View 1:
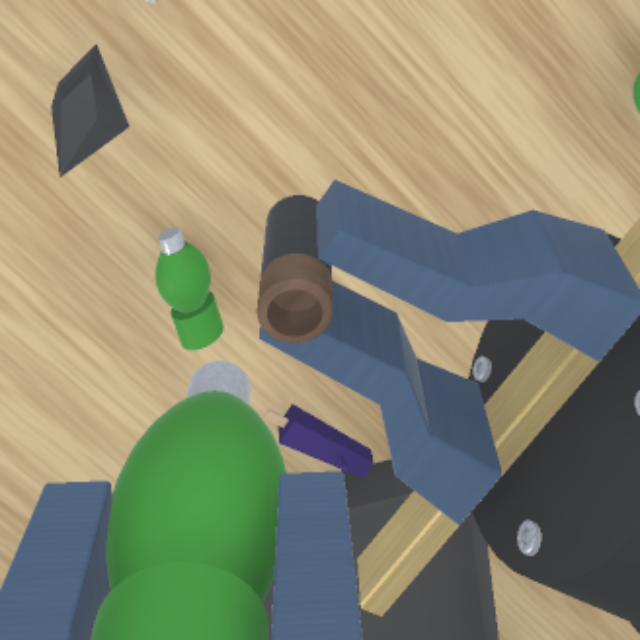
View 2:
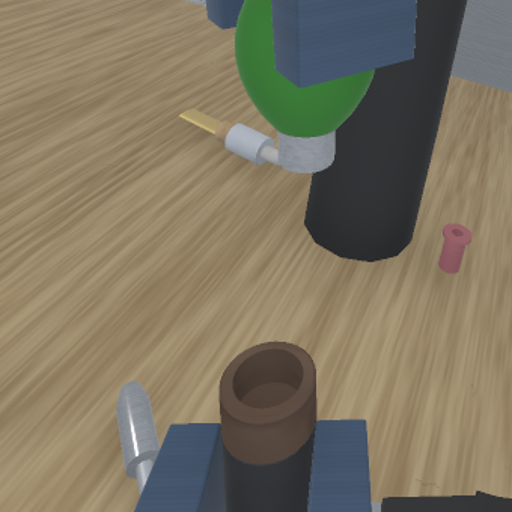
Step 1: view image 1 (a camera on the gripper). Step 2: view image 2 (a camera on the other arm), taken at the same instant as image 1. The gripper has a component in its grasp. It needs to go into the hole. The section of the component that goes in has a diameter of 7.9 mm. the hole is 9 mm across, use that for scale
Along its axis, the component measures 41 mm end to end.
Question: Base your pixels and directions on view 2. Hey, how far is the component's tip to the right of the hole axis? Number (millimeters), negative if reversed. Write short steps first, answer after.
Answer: Tip at [306, 159], hole at [268, 377]
Gap along the axis ≈ 24.1 mm
Pushed straight in, it lands at [308, 303]
Its miss has a component of 41.4 px right
Scale that way ≈ 7.35 px/mm
Offset = 41.4 / 7.35 = 5.6 mm
=> 5.6

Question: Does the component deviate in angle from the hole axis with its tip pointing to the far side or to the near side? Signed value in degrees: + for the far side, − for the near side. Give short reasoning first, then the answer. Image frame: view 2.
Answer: If it were straight, the component would be seen about 61° from end-on
It's seen about 61° from end-on
Its back end leans 61 - 61 = 0°
=> 0

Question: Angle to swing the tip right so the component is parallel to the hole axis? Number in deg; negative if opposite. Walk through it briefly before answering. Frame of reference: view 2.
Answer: Tip at [306, 159]
10 mm back along its center line: [307, 92]
If it were straight, that would be at [305, 93]
The difference has a component of 2.0 px right
At about 7.45 px/mm, that's 2.0 / 7.45 = 0.3 mm
Its back end leans asin(0.3 / 10) = 2° that way, so its tip points left
=> 2

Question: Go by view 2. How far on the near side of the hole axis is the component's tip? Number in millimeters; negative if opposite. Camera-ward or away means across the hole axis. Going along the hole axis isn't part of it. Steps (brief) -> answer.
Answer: View 2: tip at [306, 159], hole at [268, 377]
View 1: tip at [219, 385], hole at [294, 313]
Let g be the gap along the axis, d the offset away from view 2's camera, and s the offset to the right in view 2
s ≈ 5.6 mm
In view 2 it looks 25.2 mm out along the axis: 0.69 g + 0.72 d - 0.03 s = 25.2
In view 1 it looks 8.4 mm out along the axis: 0.65 g - 0.27 d - 0.71 s = 8.4
Solving: g = 24.1 mm, d = 12.2 mm
=> -12.2
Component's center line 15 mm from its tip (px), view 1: [203, 494]
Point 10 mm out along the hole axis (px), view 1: [292, 361]
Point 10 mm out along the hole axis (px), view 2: [266, 312]
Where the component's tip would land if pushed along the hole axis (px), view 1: [238, 261]

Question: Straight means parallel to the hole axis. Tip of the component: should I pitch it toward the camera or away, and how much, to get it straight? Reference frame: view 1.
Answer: Toward, 2°
